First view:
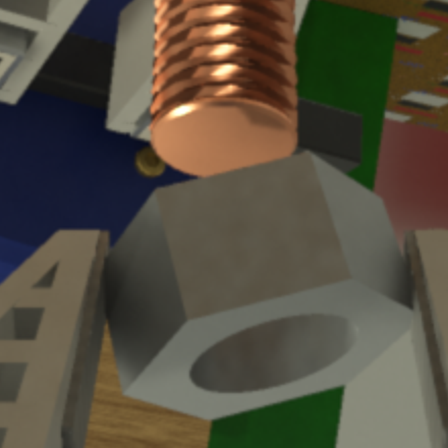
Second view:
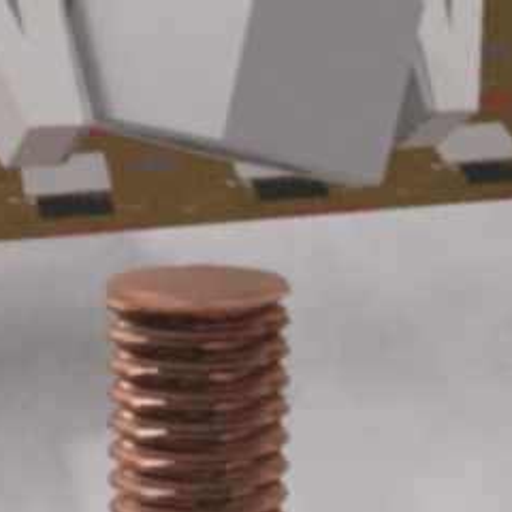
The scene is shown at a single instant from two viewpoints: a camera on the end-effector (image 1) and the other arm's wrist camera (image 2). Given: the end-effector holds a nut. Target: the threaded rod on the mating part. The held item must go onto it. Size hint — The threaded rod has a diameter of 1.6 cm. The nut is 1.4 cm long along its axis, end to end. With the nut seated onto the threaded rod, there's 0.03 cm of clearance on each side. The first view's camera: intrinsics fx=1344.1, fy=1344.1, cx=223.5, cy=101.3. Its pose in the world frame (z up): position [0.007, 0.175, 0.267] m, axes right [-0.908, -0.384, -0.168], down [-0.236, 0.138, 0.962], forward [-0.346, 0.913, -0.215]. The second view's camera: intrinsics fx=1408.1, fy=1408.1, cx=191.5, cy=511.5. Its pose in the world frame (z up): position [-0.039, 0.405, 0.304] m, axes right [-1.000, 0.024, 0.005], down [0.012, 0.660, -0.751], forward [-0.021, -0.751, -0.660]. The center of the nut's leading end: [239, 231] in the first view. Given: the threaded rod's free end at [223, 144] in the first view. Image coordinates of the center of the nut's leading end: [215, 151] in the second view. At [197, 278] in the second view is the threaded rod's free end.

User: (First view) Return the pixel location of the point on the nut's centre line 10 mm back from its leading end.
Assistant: [264, 321]
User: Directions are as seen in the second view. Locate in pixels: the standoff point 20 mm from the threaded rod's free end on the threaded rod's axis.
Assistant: [196, 24]
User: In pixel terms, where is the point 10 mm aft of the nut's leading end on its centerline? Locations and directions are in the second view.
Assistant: [243, 25]
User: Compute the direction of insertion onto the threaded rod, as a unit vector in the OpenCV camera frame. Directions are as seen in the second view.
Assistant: [0.00, 0.94, 0.33]
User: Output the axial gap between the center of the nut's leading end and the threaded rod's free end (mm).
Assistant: 10 mm
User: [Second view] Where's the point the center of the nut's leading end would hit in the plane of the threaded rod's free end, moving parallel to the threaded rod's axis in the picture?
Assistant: [215, 277]
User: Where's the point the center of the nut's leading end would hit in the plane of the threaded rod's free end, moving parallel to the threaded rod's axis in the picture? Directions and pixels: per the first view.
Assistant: [239, 144]
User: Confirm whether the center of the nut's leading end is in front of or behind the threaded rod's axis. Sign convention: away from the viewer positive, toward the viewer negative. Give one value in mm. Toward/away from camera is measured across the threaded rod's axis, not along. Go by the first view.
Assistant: 0
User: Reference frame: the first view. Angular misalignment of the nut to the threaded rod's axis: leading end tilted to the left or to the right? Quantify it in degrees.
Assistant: Left, 14.5°
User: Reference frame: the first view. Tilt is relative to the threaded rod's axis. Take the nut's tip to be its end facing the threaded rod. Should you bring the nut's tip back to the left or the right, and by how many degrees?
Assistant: The right, 14.5°
